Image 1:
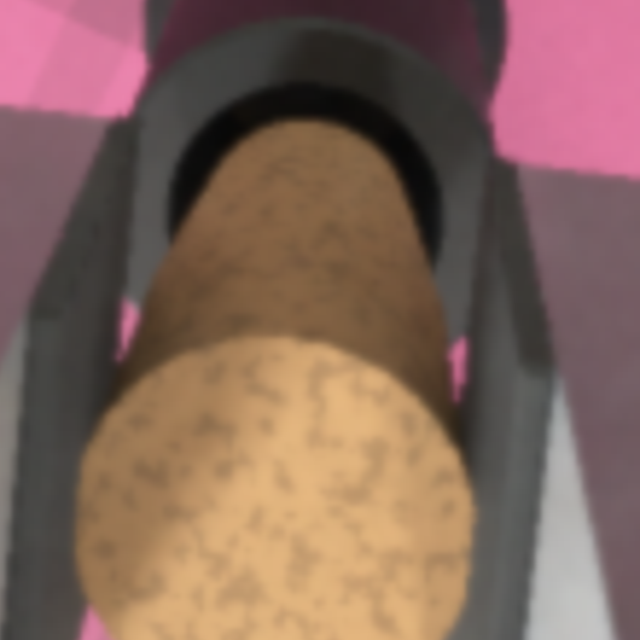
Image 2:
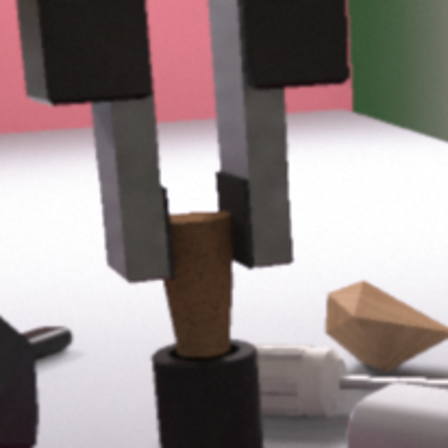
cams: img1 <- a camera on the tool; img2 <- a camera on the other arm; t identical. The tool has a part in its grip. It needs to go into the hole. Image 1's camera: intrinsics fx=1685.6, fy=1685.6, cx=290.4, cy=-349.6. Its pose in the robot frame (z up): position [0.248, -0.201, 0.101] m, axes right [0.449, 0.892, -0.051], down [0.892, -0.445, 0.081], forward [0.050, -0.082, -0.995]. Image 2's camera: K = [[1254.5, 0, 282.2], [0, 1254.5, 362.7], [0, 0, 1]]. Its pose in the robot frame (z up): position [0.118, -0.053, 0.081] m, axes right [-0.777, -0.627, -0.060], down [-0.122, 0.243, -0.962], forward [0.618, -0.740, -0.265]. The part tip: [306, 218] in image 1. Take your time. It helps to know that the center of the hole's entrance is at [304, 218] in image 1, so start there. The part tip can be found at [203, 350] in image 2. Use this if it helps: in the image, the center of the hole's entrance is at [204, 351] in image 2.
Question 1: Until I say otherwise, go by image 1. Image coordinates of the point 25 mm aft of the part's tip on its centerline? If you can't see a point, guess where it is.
[273, 523]

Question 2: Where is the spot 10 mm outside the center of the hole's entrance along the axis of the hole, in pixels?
[294, 314]

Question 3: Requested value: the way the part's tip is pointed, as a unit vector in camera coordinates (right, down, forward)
[0.05, -0.09, 0.99]

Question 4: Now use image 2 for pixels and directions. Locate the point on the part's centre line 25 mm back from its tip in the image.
[193, 219]

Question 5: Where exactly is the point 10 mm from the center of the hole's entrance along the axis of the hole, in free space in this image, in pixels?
[200, 299]

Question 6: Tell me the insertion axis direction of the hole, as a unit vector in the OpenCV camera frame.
[0.06, 0.96, 0.26]

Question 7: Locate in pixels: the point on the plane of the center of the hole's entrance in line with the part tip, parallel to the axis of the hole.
[203, 351]

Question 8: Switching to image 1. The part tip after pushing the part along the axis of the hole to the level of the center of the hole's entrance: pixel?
[306, 217]
